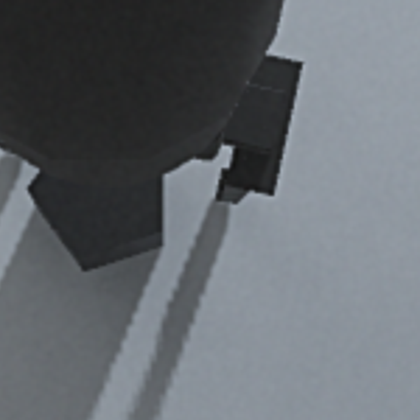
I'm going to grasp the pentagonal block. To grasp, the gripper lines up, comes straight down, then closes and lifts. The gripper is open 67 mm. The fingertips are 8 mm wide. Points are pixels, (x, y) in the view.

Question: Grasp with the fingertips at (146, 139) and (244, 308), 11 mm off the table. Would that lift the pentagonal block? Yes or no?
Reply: No
